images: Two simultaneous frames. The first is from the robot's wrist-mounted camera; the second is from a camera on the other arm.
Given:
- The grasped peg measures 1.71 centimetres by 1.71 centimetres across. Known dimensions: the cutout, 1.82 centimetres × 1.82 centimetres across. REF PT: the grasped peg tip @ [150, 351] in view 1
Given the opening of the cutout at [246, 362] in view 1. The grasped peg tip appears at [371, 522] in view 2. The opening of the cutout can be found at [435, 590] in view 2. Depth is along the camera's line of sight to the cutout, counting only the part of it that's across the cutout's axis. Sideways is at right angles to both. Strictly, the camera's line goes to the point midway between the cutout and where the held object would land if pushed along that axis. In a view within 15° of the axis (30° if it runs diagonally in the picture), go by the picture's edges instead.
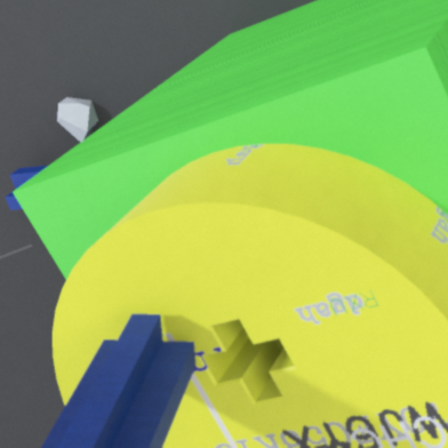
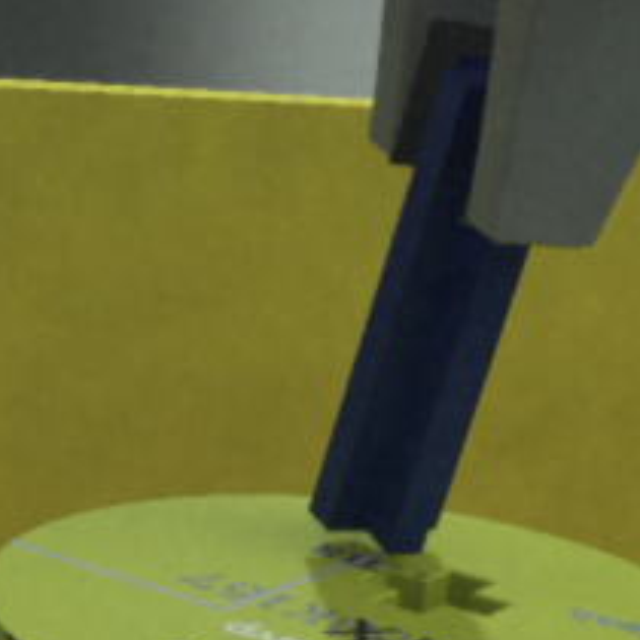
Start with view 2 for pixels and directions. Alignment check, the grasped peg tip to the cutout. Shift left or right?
right
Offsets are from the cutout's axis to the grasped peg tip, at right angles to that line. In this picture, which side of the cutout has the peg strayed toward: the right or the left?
It has strayed toward the left.
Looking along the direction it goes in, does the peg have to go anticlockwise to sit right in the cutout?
Yes
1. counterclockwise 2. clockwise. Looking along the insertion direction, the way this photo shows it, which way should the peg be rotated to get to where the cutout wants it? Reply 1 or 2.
1
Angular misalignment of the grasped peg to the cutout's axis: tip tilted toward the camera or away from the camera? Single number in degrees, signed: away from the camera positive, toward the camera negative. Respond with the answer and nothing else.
9
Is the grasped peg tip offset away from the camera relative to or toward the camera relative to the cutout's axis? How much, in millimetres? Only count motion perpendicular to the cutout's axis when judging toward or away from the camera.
15.7 mm away
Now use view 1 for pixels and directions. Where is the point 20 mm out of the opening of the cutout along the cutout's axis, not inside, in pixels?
[197, 436]
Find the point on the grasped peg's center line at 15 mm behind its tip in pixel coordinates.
[125, 402]
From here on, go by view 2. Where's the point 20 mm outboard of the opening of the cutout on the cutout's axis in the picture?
[454, 437]
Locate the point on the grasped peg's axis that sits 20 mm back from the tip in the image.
[415, 387]
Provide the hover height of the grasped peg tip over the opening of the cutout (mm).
3.3
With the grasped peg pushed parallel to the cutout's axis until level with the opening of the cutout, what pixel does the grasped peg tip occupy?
[369, 546]
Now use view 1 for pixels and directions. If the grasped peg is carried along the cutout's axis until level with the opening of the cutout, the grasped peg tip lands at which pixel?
[159, 340]
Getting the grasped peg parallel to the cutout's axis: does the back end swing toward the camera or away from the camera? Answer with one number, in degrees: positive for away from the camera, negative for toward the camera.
10
